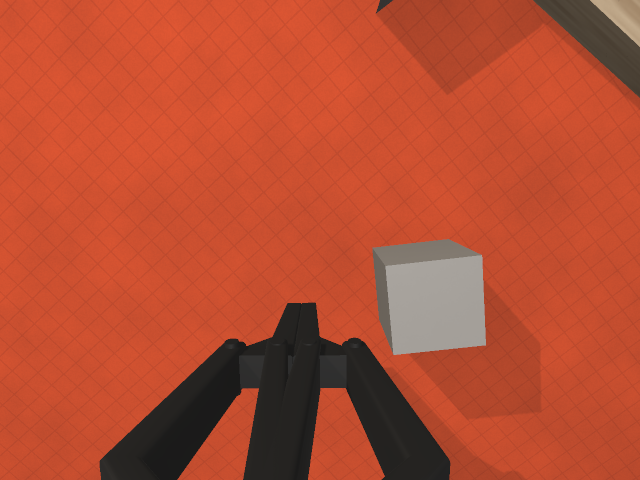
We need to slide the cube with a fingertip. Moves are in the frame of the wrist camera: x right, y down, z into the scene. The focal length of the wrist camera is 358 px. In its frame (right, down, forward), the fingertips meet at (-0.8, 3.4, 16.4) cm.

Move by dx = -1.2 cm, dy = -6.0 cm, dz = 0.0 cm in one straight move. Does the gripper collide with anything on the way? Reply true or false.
false
